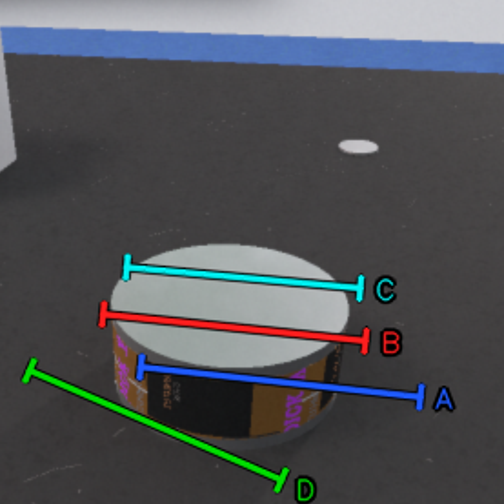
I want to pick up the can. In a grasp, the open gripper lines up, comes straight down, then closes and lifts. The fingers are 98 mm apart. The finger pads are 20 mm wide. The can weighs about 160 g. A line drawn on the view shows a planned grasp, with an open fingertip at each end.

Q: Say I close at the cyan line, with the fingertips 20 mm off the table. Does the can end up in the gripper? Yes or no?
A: No
